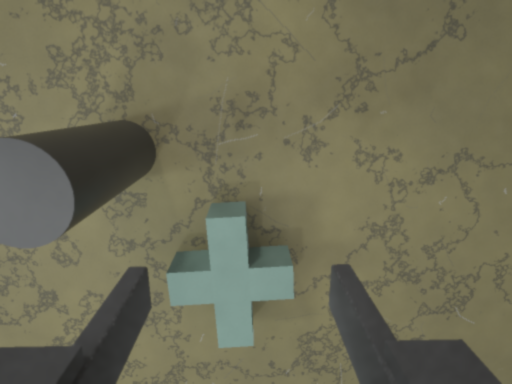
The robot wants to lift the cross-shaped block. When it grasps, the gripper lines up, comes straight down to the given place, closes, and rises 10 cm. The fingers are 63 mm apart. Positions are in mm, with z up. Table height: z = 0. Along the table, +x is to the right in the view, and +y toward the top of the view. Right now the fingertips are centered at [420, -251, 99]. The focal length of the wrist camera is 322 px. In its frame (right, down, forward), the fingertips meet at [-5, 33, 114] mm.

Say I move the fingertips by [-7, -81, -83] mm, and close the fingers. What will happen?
It's held firmly, and lifts cleanly.

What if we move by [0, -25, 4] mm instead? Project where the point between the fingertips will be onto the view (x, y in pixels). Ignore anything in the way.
[241, 353]

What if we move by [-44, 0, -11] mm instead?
[125, 271]

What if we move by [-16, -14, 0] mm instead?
[197, 319]

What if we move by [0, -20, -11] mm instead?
[241, 313]

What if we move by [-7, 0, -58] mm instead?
[230, 225]

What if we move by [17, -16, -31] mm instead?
[279, 279]

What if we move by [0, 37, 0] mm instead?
[239, 184]
